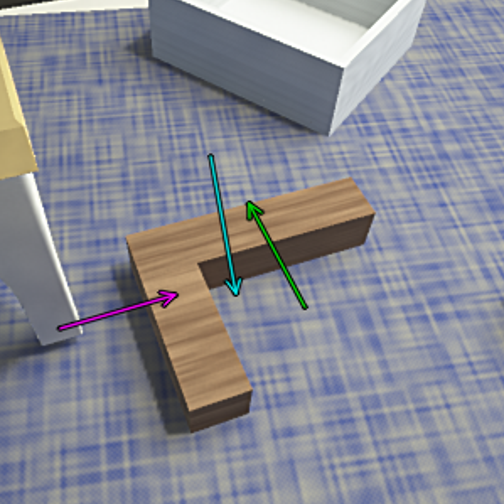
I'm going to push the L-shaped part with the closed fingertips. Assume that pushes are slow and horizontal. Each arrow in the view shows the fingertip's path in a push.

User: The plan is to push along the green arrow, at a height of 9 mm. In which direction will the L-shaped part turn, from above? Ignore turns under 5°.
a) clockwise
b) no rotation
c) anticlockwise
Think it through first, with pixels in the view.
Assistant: The push goes from [305, 307] to [249, 203].
In the view, it goes mostly up.
The center of mass is at [232, 275].
The push's line passes right of the center of mass.
Pushing up, right of the center of mass, turns it counterclockwise.
Answer: c
